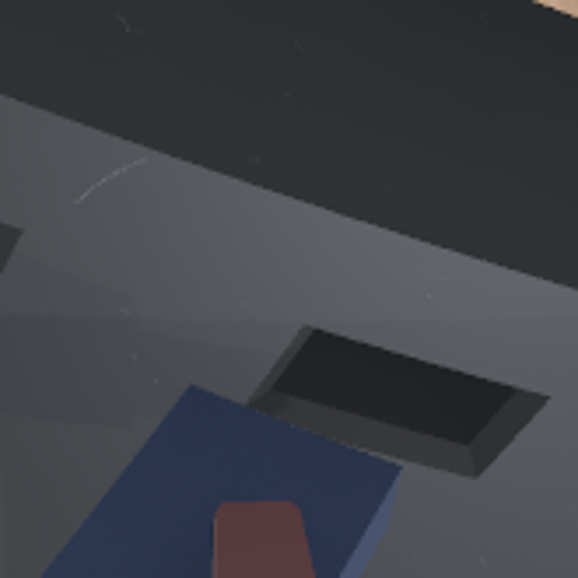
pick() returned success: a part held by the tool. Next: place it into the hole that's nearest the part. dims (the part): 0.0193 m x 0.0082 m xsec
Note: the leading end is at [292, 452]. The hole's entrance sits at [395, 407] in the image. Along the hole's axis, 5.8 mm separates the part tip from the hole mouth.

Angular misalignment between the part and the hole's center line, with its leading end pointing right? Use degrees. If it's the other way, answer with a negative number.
+24
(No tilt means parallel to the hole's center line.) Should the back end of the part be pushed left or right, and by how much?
Right, 24°
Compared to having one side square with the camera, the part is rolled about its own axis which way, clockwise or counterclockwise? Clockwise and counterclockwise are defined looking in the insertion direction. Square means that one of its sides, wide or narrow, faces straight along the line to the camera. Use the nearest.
counterclockwise
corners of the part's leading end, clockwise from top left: [199, 387], [397, 464], [385, 515], [194, 439]
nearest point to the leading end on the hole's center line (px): [397, 458]
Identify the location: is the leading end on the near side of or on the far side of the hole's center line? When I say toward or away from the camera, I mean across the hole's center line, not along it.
near side
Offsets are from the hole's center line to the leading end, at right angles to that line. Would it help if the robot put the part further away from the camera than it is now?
Yes
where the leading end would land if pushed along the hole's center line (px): [293, 401]
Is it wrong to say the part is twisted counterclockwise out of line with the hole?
No
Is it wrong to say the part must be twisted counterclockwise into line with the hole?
Yes
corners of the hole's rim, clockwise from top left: [315, 345], [520, 405], [469, 462], [269, 406]
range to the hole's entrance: 13.9 cm
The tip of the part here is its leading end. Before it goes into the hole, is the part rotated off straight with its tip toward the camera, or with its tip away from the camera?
It's rotated with its tip away from the camera.
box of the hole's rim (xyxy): [269, 345, 520, 462]
